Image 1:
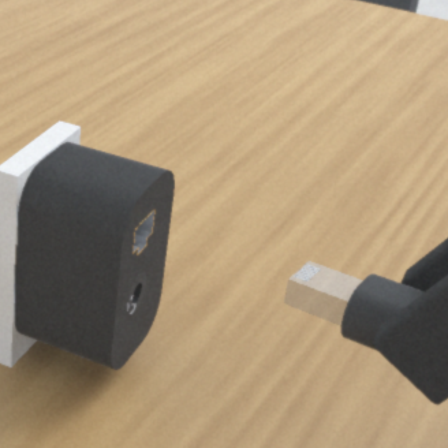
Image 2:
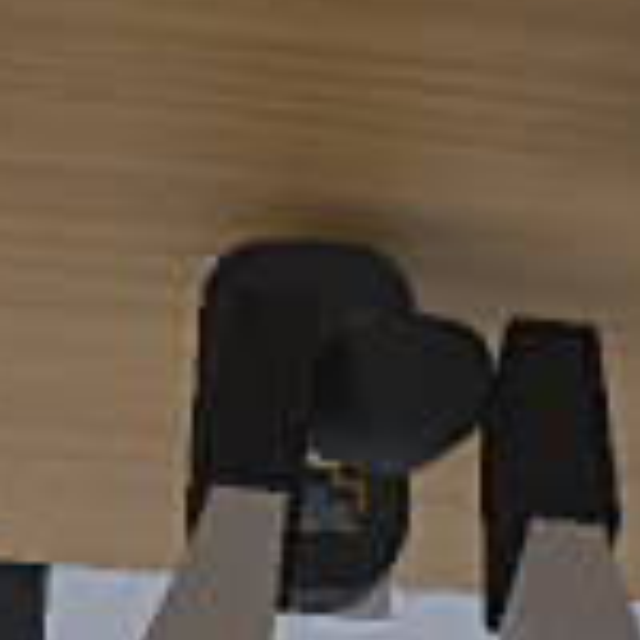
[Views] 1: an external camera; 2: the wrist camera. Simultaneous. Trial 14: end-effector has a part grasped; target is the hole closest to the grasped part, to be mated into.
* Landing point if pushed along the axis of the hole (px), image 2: x=322, y=501

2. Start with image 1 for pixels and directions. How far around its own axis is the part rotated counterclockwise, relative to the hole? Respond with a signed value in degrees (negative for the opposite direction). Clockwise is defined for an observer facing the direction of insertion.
-3

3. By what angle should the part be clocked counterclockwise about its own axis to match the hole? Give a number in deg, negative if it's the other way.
3
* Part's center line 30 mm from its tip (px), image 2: x=403, y=382
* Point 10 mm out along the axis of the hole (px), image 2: x=322, y=490
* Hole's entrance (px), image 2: x=318, y=503
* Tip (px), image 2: x=343, y=440
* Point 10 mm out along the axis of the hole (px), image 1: x=180, y=242
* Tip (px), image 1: x=295, y=281

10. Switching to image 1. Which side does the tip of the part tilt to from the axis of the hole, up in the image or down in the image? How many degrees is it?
Up, 3 deg
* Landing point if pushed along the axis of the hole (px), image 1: x=142, y=233
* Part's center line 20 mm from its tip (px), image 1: x=377, y=312
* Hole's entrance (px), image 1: x=143, y=231

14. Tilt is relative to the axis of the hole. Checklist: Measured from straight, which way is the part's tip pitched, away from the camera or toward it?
The tip is pitched 7° away from the camera.

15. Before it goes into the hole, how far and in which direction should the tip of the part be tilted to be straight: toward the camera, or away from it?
7° toward the camera

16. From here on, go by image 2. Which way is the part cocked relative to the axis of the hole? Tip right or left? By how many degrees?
Left, 8 deg

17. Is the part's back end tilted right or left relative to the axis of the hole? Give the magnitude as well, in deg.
Right, 8 deg
